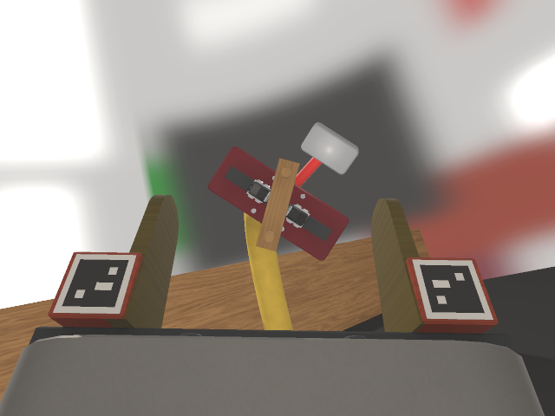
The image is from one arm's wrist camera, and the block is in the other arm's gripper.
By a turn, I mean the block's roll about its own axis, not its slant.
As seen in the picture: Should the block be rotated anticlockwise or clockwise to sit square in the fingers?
clockwise
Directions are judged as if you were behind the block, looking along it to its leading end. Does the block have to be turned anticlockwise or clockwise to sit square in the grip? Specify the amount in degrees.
anticlockwise, 17°
